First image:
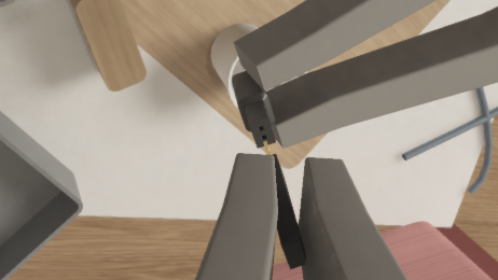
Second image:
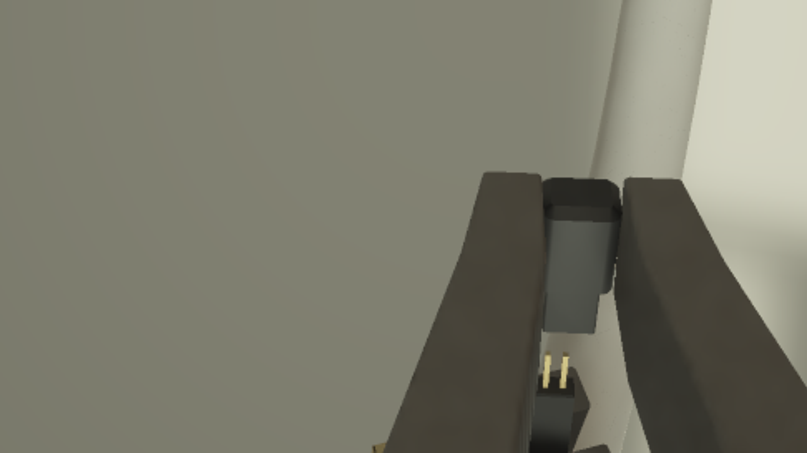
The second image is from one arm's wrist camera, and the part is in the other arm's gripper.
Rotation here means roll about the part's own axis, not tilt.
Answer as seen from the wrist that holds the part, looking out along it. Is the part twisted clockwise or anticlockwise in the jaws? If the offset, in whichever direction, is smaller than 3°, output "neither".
Anticlockwise
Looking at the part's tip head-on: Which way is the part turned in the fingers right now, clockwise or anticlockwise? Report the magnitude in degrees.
21° clockwise
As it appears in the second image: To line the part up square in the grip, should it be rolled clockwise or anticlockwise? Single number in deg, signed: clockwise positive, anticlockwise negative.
-21
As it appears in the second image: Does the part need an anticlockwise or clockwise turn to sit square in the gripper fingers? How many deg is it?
21° anticlockwise
